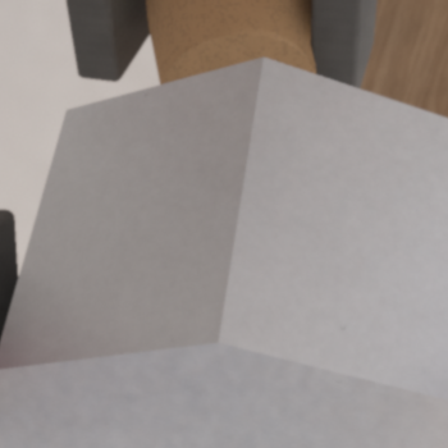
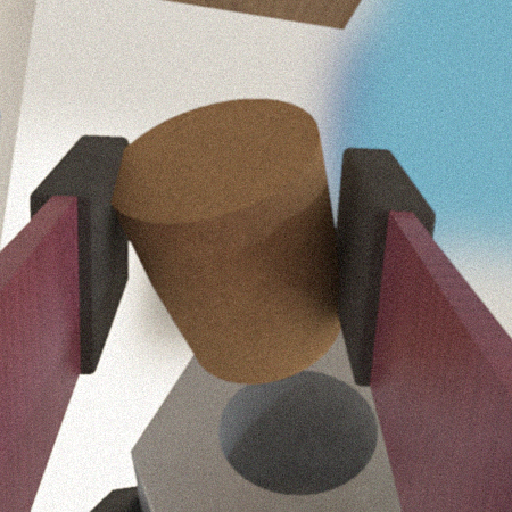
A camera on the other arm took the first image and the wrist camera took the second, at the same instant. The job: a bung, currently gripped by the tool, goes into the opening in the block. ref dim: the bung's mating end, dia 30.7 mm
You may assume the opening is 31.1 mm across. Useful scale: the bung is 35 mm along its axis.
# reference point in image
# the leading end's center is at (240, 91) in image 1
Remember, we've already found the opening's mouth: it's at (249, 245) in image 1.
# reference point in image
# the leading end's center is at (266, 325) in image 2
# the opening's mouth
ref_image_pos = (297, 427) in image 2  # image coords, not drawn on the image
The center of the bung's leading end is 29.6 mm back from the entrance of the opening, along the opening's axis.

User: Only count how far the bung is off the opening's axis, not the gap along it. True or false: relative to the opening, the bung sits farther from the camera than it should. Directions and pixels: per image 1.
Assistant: False
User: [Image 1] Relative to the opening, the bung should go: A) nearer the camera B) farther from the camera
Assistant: B
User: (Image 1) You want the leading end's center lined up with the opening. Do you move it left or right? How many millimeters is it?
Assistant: 5.6 mm right
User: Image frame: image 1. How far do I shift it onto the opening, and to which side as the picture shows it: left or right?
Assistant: 5.6 mm to the right
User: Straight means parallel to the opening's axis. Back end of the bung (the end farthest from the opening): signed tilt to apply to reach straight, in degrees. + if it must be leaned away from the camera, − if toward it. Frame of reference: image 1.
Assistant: -1.9°
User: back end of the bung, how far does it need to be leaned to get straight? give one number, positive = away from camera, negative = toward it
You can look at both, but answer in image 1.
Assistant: -1.9°
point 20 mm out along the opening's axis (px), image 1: (264, 146)
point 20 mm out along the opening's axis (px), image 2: (296, 354)
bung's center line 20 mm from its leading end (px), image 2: (236, 235)
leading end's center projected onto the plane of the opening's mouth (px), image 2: (271, 438)
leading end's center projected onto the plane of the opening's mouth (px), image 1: (215, 235)
